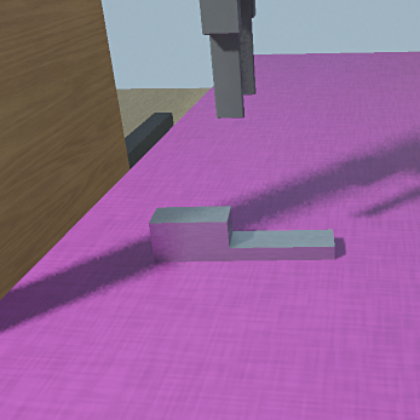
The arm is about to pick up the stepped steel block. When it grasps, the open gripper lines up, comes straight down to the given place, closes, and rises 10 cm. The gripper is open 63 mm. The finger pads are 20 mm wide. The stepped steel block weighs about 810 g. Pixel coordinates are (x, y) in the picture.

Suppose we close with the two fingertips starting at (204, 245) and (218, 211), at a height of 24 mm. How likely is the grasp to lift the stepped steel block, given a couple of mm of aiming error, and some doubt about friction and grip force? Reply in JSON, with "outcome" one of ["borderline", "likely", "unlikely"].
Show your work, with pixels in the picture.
Way in: clear.
The fingers overlap it by 13 mm from their tips.
Width at the pads: 30 mm
Once gripped, the pads press on it head-on.
Weight: about 810 g
Center of mass: (221, 237), 7 mm horizontally from the middle of where it's gripped
The pads can hold that.
Answer: {"outcome": "likely"}
